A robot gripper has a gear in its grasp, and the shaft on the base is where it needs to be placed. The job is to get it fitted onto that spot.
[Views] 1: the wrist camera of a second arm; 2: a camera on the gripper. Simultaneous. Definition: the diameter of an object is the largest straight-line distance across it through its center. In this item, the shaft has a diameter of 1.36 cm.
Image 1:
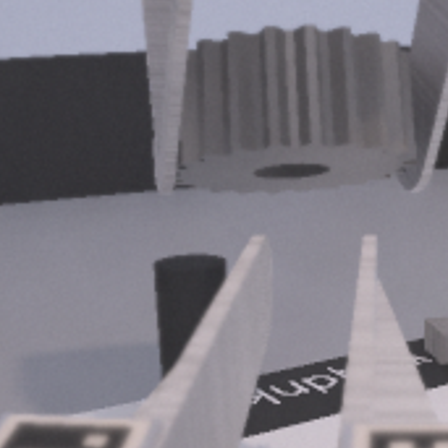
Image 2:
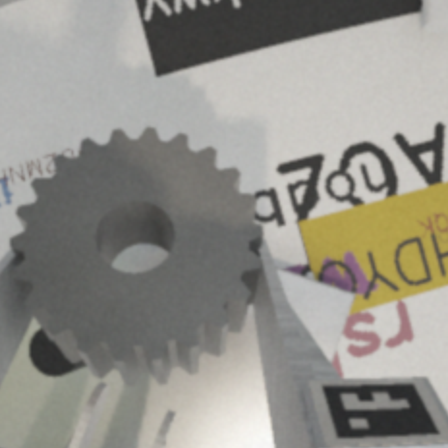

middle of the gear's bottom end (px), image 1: (291, 171)
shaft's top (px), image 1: (189, 262)
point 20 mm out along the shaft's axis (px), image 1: (185, 155)
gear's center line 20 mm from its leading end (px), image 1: (286, 79)
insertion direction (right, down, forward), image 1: [0.00, 0.98, 0.22]
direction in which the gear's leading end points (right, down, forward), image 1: [0.07, 0.99, -0.10]
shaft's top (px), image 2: (53, 350)
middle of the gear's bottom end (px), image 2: (143, 275)
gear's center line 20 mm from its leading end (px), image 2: (136, 241)
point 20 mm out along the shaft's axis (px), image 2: (31, 355)
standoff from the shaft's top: 13.3 mm
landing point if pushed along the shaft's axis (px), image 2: (150, 278)
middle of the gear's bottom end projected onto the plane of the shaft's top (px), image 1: (292, 233)
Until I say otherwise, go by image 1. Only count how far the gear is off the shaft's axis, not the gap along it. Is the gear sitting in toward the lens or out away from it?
out
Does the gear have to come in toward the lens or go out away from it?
in
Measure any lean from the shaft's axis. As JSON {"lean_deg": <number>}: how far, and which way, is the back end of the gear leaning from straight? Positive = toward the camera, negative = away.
{"lean_deg": -18.5}
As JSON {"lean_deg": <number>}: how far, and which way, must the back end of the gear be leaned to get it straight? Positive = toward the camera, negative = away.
{"lean_deg": 18.5}
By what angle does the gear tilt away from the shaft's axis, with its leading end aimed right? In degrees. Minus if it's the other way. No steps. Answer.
1.1
